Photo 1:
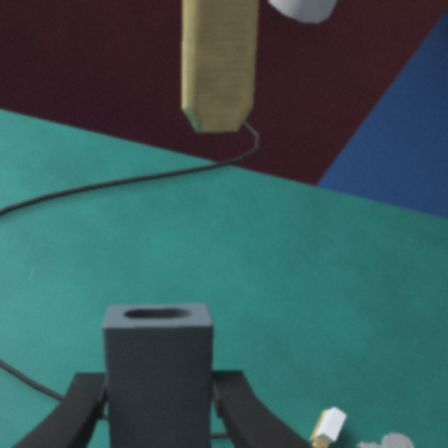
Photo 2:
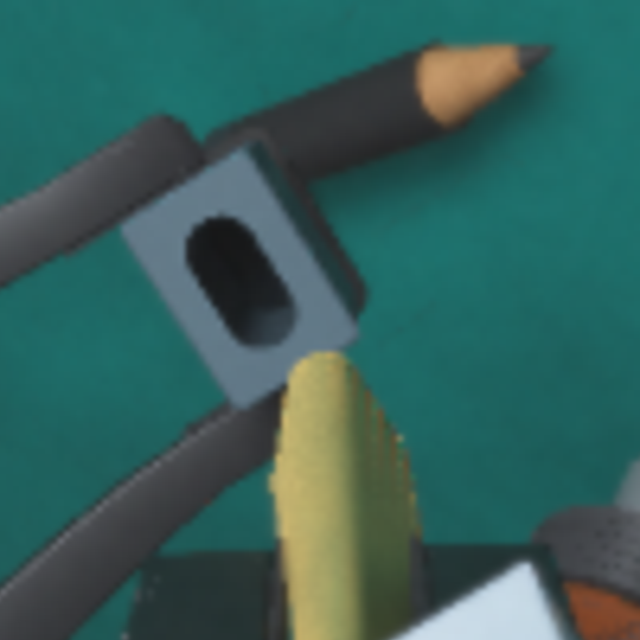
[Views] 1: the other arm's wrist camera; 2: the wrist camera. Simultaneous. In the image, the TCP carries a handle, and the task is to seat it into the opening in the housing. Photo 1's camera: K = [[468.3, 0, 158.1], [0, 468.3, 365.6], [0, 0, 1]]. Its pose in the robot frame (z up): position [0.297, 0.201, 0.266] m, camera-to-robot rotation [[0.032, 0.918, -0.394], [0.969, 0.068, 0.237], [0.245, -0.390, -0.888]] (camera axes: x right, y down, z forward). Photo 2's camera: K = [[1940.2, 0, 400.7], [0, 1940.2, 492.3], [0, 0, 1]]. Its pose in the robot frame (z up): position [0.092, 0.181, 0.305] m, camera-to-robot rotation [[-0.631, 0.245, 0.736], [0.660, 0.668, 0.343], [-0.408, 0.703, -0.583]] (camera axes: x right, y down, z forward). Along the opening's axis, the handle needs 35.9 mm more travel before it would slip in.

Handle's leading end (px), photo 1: [216, 131]
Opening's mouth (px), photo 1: [157, 313]
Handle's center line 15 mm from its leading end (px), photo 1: [219, 41]
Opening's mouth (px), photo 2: [241, 283]
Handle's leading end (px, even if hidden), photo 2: [347, 417]
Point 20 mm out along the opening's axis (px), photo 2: [231, 305]
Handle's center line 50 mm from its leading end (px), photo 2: [352, 558]
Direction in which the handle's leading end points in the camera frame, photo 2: [-0.03, -0.21, 0.98]
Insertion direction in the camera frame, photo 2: [-0.03, -0.21, 0.98]
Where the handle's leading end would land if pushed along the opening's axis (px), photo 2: [345, 357]
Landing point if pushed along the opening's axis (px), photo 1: [211, 306]
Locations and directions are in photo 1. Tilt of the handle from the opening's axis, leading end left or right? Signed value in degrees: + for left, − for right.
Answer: 0
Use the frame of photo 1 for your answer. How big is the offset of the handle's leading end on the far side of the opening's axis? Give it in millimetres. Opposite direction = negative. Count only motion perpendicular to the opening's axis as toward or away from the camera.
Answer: 5.7
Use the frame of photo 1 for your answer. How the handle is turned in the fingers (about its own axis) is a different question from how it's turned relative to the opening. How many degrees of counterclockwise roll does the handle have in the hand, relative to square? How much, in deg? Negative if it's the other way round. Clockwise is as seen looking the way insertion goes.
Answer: 31
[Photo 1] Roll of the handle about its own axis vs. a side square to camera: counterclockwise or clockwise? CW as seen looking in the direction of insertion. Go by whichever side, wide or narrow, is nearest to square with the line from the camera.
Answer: Counterclockwise
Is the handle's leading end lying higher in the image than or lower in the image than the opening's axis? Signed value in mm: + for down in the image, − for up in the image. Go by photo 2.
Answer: 7.9
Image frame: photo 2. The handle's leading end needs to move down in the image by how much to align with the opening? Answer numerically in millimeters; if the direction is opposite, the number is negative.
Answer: -7.9
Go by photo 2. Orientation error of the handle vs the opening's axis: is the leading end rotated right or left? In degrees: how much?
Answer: 0 deg
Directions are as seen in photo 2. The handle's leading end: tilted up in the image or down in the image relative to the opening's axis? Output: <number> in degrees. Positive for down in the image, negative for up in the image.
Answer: 0
